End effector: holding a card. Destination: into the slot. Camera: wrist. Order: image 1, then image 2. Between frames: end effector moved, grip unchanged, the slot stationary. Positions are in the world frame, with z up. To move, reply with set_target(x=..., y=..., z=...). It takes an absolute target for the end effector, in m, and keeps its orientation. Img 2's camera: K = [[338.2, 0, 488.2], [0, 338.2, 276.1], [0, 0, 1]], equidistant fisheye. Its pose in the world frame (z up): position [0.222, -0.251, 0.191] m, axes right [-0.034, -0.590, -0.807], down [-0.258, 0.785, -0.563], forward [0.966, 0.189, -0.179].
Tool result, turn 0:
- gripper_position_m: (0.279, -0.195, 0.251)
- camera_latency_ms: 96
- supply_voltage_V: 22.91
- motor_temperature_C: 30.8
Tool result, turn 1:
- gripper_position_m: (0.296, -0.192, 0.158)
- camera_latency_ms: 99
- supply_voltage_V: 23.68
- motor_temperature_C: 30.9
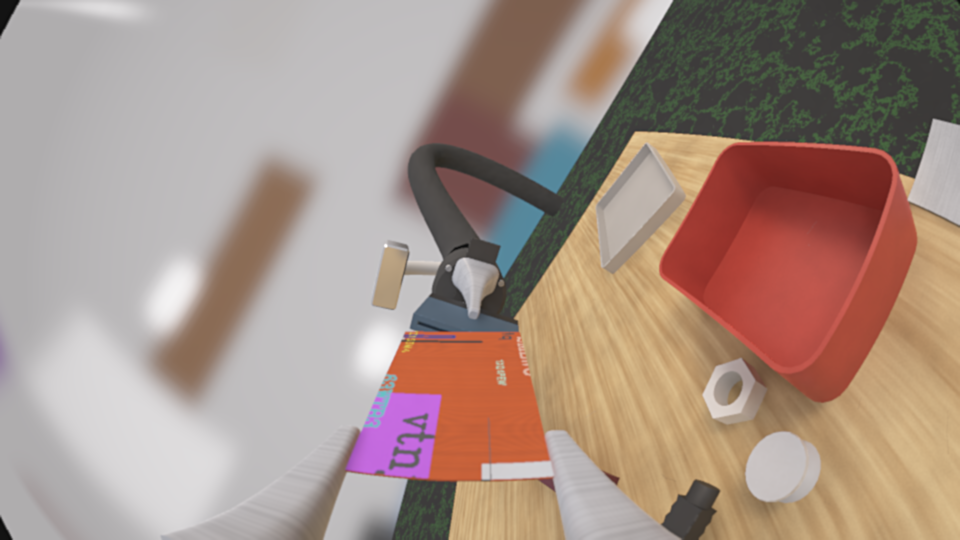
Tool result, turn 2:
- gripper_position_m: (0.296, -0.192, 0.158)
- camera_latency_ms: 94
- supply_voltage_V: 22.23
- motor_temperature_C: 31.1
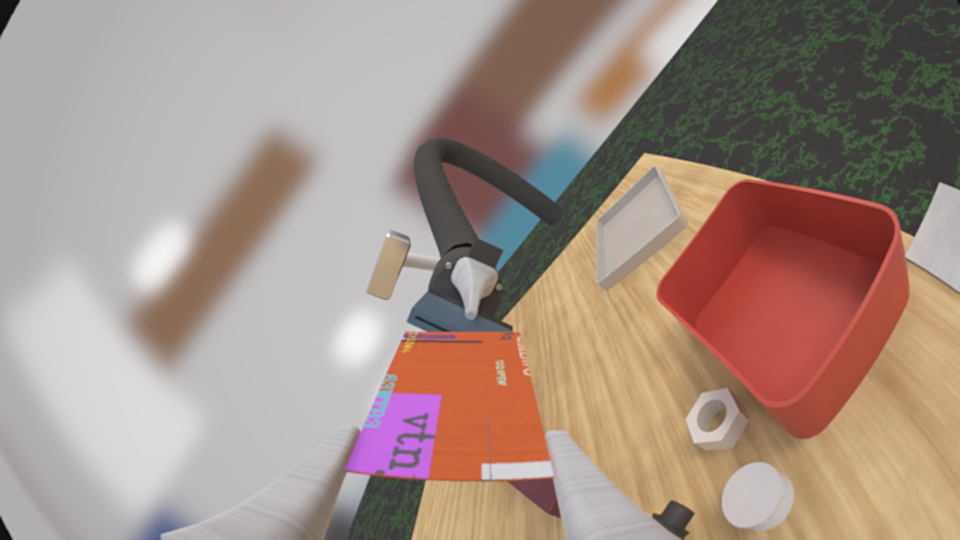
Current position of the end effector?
(0.296, -0.192, 0.158)

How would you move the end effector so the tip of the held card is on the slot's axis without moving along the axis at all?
set_target(x=0.296, y=-0.177, z=0.154)

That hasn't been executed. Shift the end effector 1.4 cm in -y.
set_target(x=0.296, y=-0.206, z=0.158)

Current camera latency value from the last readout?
94 ms

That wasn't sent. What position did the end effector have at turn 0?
(0.279, -0.195, 0.251)
